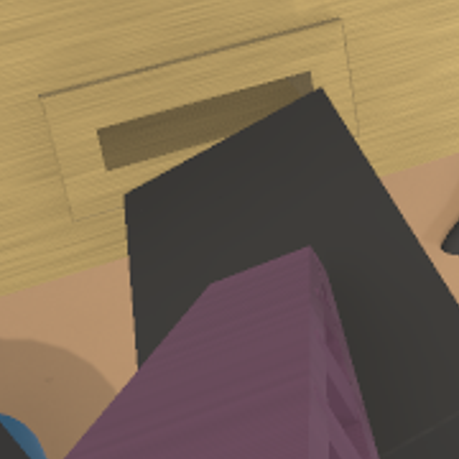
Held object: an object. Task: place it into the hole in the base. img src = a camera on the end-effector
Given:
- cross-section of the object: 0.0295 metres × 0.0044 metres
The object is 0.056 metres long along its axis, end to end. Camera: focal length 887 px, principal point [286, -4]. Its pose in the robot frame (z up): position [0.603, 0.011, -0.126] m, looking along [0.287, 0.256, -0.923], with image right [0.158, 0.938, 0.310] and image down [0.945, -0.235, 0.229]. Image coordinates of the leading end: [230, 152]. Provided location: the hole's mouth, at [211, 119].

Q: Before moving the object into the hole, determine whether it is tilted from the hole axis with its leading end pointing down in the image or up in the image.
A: Up
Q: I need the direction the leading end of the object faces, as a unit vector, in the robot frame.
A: [-0.05, 0.11, -0.99]
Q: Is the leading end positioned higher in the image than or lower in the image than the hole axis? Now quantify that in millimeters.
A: Lower, 0.6 mm
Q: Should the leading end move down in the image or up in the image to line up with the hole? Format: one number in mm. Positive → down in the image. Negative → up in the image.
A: -0.6
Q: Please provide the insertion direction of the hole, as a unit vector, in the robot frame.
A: [0.00, 0.00, -1.00]
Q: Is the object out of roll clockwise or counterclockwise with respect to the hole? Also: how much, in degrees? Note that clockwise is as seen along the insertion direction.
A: Counterclockwise, 17.4°
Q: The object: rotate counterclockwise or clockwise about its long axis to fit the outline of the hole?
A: Clockwise
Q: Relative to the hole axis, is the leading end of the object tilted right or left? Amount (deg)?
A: Right, 5.7°
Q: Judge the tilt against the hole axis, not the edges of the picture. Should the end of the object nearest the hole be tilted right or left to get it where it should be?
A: left
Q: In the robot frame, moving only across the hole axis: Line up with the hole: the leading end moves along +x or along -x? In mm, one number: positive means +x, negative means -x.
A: -0.6
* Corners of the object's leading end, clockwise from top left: [123, 193], [321, 85], [334, 111], [139, 218]
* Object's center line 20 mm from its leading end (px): [257, 235]
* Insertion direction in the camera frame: [-0.31, -0.23, 0.92]
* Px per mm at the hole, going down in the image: 6.6
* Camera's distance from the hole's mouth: 12.8 cm
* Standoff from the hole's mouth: 10.4 mm
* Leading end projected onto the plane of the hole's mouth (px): [212, 123]
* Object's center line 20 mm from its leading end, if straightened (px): [275, 222]
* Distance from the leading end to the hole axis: 0.6 mm
